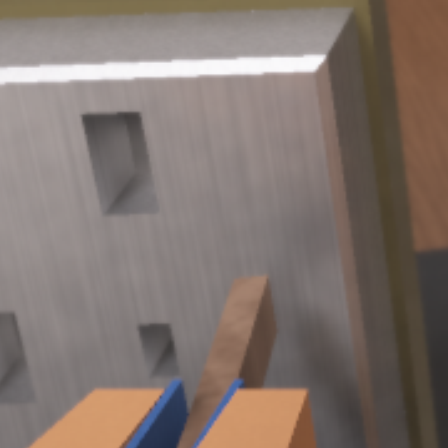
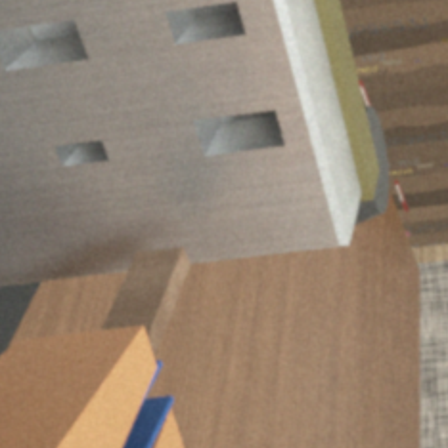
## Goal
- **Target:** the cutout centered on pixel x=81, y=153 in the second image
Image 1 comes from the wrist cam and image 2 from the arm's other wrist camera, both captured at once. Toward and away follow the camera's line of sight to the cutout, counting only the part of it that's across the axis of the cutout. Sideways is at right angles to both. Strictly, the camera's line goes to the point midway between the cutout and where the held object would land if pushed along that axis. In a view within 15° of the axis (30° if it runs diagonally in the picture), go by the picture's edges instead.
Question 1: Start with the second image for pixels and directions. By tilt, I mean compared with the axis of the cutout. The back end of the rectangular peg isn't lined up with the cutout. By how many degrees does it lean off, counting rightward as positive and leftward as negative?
+3.5°

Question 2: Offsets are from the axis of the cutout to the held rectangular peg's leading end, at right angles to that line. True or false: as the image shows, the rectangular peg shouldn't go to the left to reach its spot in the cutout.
False

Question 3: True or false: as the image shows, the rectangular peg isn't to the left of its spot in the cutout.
True

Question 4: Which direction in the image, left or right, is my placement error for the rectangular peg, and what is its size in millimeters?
Right, 19.6 mm

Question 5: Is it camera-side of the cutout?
No.

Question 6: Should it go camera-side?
Yes.

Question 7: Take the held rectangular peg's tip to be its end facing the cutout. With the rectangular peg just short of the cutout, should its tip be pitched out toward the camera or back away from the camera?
Back away from the camera
